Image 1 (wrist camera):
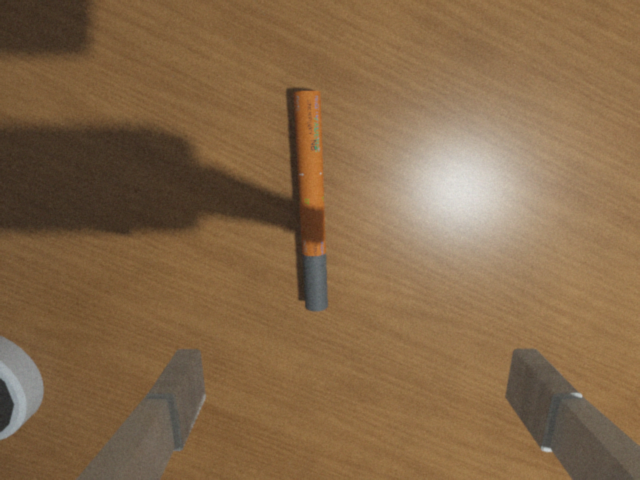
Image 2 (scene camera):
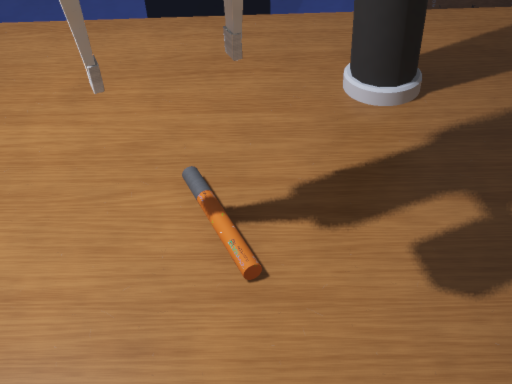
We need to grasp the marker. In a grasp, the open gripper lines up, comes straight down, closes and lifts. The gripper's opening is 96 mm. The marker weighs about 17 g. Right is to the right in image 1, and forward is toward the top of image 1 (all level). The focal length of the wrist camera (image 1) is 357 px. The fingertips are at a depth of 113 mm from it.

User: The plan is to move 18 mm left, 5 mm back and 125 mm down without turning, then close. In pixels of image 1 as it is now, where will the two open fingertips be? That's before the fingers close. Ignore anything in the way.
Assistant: (238, 257) and (385, 256)

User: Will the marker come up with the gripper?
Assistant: No.

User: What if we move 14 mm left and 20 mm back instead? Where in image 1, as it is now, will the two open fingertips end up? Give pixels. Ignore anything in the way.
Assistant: (167, 424) and (456, 424)

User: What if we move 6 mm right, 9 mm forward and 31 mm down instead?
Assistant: (241, 304) and (486, 303)
